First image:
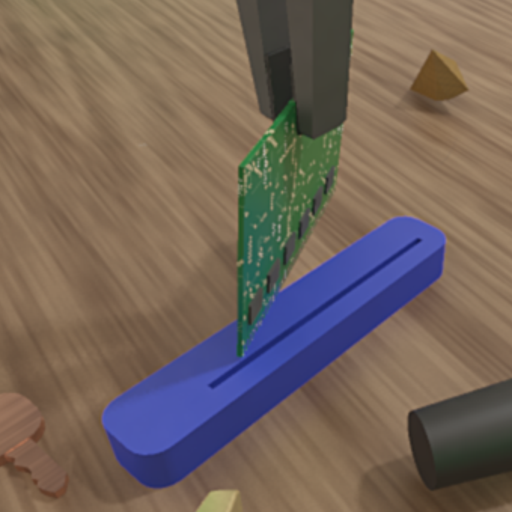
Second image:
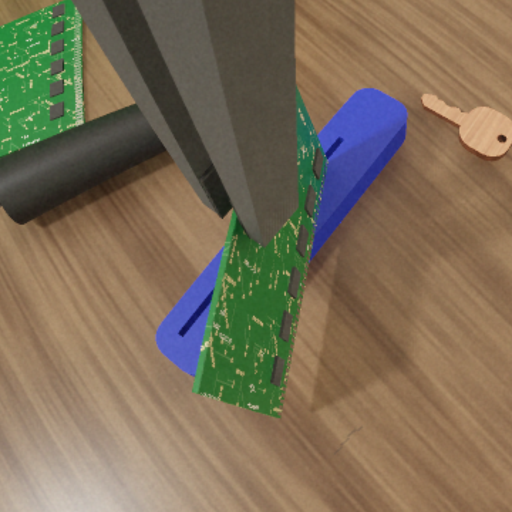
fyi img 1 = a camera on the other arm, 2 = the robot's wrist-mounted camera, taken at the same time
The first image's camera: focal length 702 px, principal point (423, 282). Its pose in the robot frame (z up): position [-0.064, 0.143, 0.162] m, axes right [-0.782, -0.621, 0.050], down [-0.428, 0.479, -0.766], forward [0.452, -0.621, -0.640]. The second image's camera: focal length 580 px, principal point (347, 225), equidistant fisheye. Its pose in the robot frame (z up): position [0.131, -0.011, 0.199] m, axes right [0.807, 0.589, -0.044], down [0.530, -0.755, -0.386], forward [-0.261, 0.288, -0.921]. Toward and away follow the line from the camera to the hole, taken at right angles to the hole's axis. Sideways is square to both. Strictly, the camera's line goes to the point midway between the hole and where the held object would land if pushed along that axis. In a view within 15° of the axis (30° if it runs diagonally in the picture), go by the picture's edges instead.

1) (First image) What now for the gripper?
Swing the held part's rear end 7° left and 2° away from the camera, pivoting on its bottom. Twist it 27° clockwise, as seen from its rear end. Shift the held part 10.4 mm right and 21.4 mm towards the camera. Then slide it straight in.
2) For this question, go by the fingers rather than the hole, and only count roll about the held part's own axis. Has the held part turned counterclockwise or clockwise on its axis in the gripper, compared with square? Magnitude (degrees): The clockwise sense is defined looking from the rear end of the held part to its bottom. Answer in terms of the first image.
27° counterclockwise
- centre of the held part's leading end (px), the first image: (293, 262)
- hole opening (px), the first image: (328, 303)
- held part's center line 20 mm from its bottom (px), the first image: (297, 213)
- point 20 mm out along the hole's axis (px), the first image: (326, 252)
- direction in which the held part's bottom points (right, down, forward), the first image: [-0.18, 0.74, 0.64]
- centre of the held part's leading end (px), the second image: (303, 282)
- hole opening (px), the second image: (263, 231)
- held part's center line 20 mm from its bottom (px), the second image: (287, 262)
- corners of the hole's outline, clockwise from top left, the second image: (336, 139), (342, 142), (185, 333), (180, 329)
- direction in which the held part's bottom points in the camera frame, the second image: [0.17, 0.39, 0.90]
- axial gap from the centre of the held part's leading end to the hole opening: 0.6 mm
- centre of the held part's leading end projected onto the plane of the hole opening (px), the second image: (303, 283)
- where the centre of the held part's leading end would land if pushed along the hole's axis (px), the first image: (293, 263)
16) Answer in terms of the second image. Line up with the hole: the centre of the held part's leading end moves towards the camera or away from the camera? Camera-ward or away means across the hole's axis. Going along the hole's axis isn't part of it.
away
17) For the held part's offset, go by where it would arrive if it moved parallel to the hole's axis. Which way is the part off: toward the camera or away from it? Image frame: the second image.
Toward the camera, 23.2 mm.
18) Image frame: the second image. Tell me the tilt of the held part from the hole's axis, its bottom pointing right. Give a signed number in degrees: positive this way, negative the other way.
6
